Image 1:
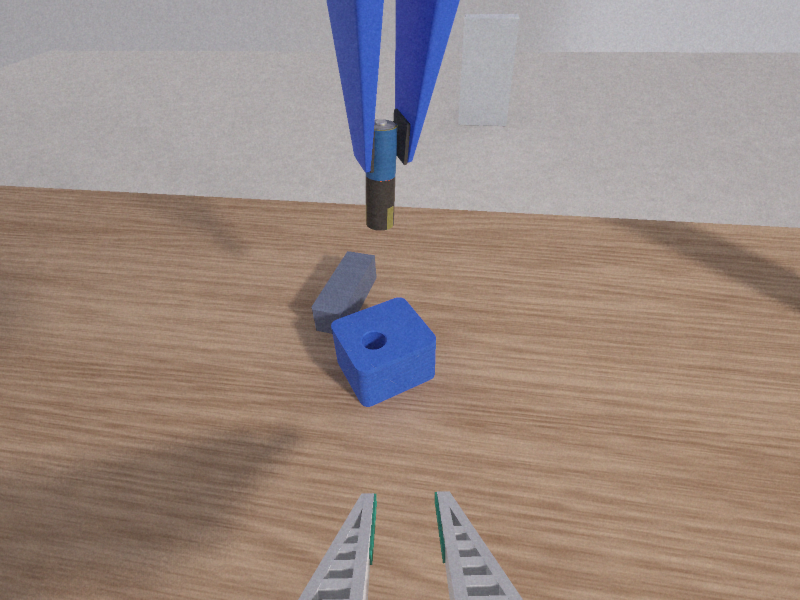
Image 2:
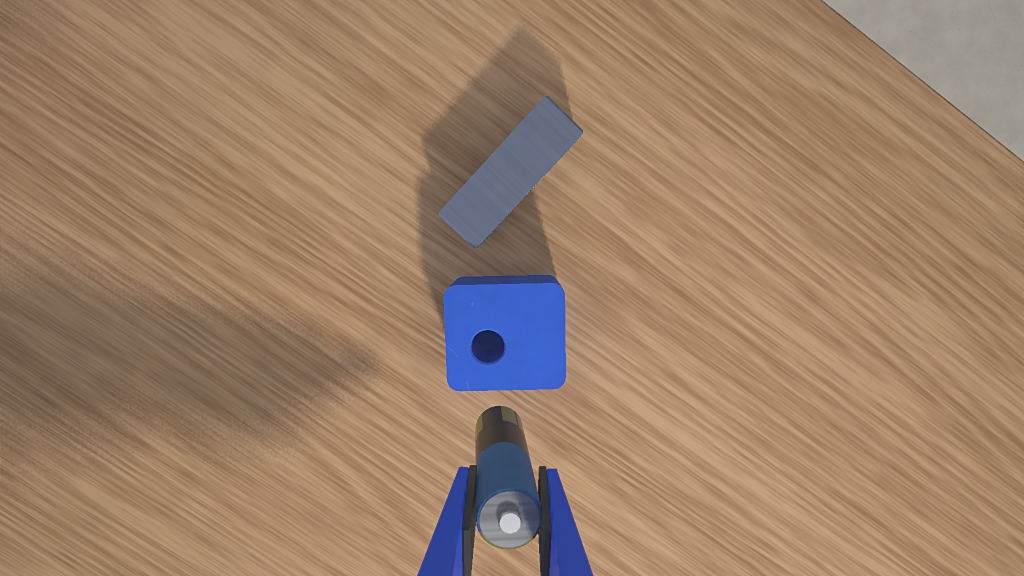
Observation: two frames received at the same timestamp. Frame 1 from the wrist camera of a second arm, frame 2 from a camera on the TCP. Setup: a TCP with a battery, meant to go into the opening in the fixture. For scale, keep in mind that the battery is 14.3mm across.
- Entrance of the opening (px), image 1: (373, 339)
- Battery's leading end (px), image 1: (379, 223)
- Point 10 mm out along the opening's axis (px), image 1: (372, 328)
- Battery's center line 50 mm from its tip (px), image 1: (381, 124)
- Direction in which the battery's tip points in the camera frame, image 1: [-0.03, 0.77, 0.64]
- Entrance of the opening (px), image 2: (487, 346)
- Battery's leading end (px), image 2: (499, 427)
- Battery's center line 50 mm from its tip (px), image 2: (509, 519)
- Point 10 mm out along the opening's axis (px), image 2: (486, 352)
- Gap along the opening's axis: 85.6 mm
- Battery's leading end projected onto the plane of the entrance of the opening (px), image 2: (504, 356)
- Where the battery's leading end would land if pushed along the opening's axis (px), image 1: (387, 340)

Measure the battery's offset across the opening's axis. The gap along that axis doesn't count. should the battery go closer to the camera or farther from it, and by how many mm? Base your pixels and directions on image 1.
farther from the camera, 1.3 mm

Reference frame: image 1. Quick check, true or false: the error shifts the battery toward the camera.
True

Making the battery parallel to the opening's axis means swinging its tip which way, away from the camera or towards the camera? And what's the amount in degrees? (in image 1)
Away, 1°

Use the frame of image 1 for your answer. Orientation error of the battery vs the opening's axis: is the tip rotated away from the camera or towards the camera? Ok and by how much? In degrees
Towards, 1°

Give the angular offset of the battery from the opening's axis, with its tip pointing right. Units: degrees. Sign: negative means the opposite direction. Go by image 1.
-4

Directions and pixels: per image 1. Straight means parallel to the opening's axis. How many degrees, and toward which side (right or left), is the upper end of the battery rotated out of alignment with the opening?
4° to the right

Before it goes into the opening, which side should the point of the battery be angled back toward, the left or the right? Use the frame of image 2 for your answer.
It should be angled back toward the right.

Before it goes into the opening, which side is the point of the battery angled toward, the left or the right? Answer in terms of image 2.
It's angled toward the left.
